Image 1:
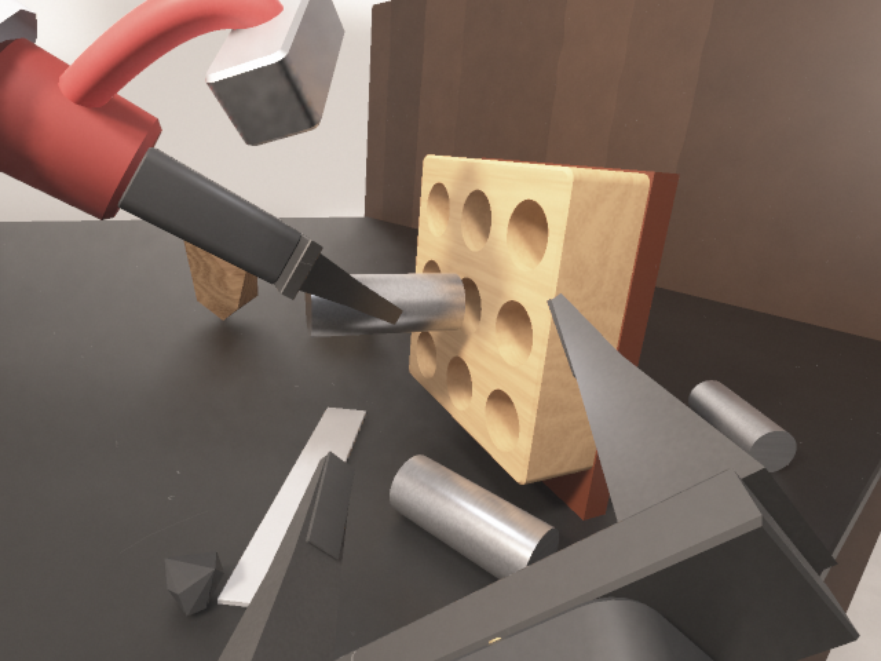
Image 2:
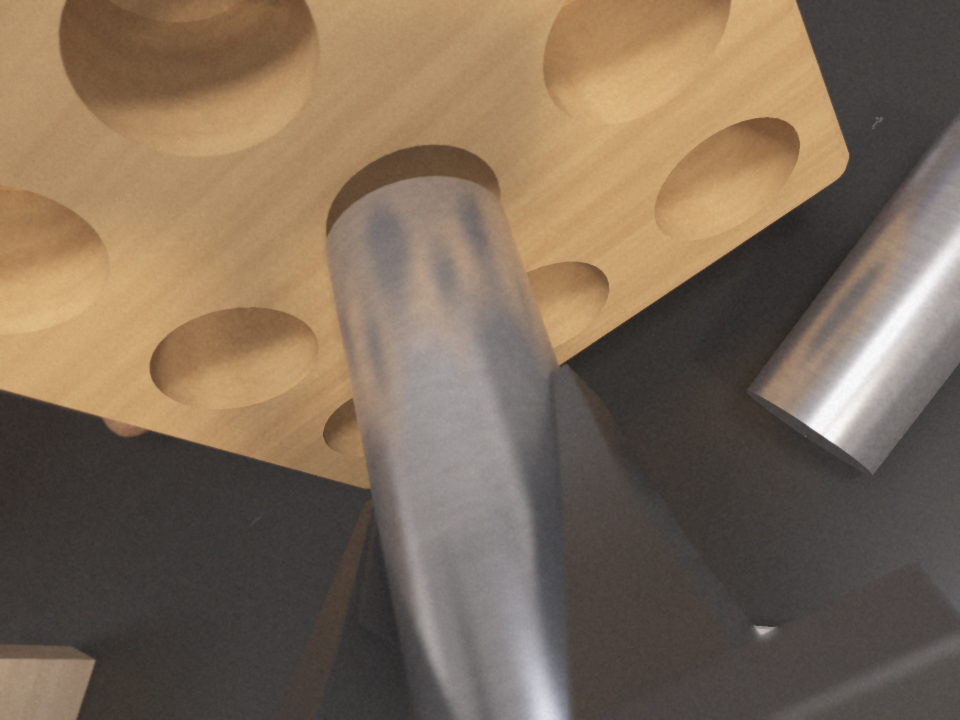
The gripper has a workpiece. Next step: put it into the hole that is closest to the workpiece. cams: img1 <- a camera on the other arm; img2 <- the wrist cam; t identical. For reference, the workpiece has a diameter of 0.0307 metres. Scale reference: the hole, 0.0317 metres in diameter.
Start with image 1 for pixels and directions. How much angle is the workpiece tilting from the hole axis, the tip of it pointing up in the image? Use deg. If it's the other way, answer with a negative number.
-1

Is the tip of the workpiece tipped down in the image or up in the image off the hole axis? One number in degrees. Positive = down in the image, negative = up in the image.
+1

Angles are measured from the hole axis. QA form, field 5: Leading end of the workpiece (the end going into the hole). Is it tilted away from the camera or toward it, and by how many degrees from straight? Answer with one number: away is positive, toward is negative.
-6°

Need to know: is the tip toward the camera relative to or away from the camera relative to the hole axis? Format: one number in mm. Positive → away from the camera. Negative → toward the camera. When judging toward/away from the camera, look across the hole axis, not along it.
-0.8

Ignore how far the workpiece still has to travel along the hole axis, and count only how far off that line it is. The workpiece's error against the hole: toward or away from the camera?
Toward

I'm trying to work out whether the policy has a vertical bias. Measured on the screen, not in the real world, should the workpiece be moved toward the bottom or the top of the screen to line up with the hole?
Bottom

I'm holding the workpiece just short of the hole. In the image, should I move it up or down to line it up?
down
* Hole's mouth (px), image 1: (466, 306)
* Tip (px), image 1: (454, 301)
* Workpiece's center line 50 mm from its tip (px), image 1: (363, 304)
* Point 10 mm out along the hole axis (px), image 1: (450, 307)
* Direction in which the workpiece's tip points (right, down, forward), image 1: [0.94, -0.05, 0.34]
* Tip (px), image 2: (417, 242)
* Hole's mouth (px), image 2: (415, 218)
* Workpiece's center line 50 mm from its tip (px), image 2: (494, 525)
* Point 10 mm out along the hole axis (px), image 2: (432, 259)
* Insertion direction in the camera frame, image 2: [-0.32, -0.78, 0.54]
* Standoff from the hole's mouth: 7.8 mm
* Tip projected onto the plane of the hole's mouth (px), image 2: (405, 211)
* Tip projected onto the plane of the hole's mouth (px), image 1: (467, 301)

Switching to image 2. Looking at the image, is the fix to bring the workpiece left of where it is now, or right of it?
The fix is to bring it right.

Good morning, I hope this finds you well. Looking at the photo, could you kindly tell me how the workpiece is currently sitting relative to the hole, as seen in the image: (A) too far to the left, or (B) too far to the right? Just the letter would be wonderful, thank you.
A

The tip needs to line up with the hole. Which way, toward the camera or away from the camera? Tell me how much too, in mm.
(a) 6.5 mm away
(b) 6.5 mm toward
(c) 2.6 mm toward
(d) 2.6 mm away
d

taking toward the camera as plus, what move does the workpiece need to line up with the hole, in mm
-2.6 mm

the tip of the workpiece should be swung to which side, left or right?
left

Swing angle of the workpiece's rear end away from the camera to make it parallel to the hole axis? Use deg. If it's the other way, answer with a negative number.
-3
